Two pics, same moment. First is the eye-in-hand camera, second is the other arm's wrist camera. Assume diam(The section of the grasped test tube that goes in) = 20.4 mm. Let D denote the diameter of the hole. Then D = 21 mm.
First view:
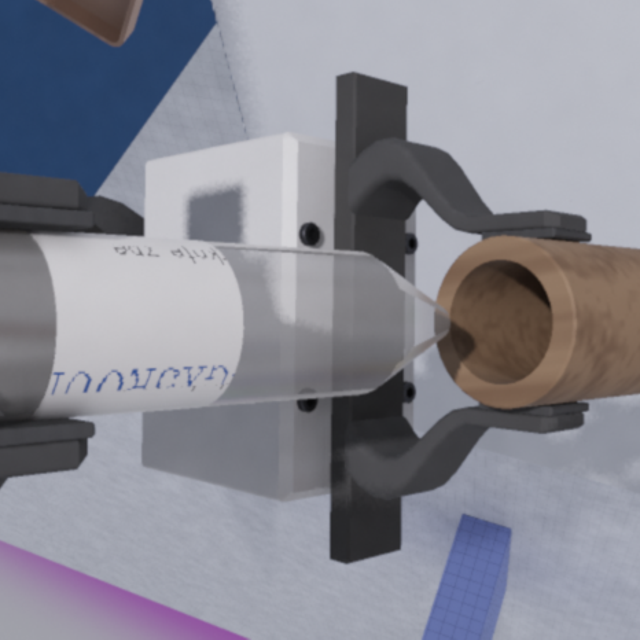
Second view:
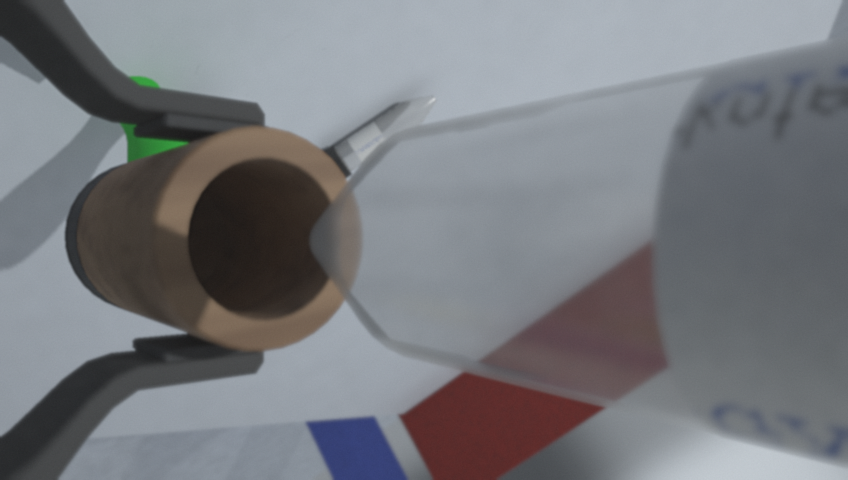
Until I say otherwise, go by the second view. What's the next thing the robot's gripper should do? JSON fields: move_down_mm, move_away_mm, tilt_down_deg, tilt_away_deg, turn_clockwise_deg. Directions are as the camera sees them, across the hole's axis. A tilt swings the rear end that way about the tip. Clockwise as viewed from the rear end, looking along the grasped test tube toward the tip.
{"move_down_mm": 0.0, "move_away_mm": 0.0, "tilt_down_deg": 0, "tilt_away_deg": 0, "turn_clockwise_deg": 0}
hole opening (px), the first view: (498, 322)
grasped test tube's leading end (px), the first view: (437, 322)
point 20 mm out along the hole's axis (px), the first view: (417, 322)
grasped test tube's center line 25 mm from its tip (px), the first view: (318, 323)
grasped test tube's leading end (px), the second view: (331, 240)
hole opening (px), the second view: (269, 239)
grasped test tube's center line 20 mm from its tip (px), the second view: (450, 242)
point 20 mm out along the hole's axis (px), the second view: (353, 240)
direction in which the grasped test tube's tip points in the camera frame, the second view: [-0.62, -0.01, 0.78]
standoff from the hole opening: 15 mm
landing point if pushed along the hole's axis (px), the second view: (269, 239)
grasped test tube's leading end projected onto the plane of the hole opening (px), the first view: (498, 322)
